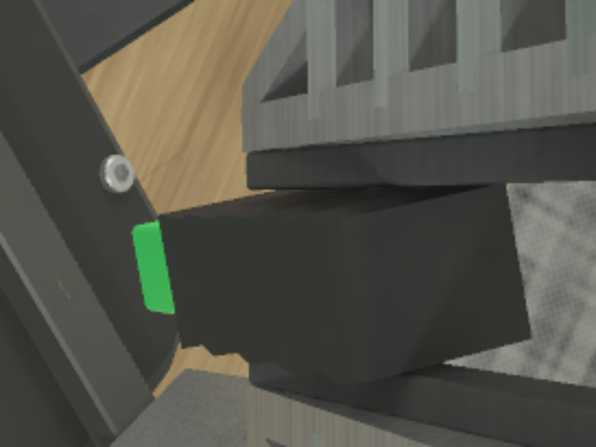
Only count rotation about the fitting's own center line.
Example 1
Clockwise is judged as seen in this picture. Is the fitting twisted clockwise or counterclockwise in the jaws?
Counterclockwise

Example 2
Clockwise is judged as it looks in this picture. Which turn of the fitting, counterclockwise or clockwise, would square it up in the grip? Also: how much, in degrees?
Clockwise, 10 degrees

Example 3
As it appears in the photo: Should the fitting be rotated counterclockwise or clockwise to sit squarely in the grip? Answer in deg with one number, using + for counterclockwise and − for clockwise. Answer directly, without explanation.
-10

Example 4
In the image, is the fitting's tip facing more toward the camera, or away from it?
Away
